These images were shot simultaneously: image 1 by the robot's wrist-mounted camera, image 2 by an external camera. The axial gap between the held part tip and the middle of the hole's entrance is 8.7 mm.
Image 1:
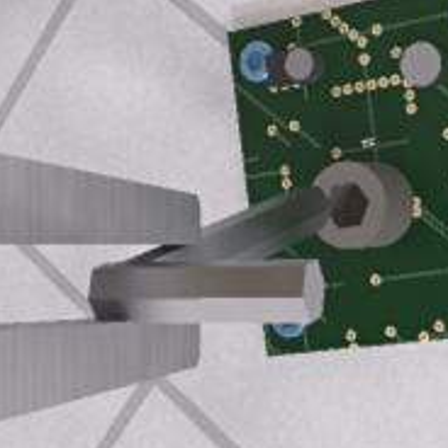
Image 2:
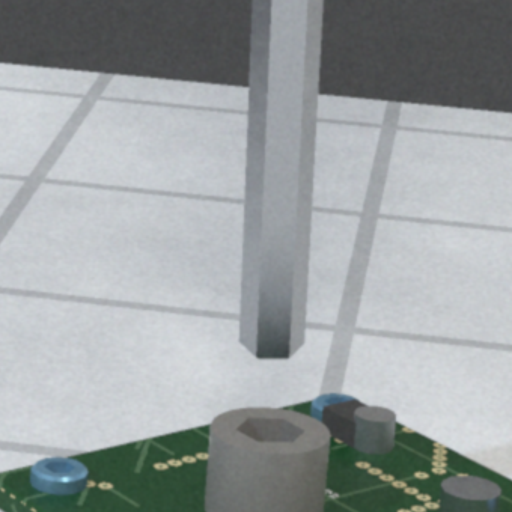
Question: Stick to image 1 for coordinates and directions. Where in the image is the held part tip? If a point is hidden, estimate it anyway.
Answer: [311, 207]
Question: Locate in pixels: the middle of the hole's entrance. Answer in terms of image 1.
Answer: [346, 205]
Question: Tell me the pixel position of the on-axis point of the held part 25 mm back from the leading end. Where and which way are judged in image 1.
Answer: [240, 240]
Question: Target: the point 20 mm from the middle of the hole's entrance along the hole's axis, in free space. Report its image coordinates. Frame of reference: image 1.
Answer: [271, 206]
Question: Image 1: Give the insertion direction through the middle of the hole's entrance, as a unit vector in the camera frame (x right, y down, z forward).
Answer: [0.53, -0.03, 0.85]
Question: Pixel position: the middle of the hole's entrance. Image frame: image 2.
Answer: [270, 430]
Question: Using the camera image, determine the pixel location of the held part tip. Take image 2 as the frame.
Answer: [271, 345]
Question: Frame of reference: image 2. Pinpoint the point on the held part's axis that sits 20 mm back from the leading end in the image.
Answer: [279, 167]
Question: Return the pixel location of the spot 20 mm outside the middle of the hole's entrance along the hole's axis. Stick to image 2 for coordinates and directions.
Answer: [286, 238]
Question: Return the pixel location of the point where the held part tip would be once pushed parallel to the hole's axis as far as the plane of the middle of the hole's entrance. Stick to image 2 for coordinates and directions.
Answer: [264, 427]
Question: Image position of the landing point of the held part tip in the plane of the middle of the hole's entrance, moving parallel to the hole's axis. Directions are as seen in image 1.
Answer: [342, 206]
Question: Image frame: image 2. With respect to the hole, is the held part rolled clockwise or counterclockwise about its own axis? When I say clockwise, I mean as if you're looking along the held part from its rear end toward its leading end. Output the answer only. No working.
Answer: clockwise
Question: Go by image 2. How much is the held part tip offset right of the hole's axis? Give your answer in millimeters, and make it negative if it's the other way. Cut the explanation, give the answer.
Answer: -0.6
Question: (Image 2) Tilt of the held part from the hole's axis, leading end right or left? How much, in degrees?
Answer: 2° right
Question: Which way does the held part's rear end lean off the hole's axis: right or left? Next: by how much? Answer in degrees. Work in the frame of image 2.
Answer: 2° left
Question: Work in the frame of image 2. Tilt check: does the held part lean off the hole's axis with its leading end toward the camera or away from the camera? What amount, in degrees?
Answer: 13° away
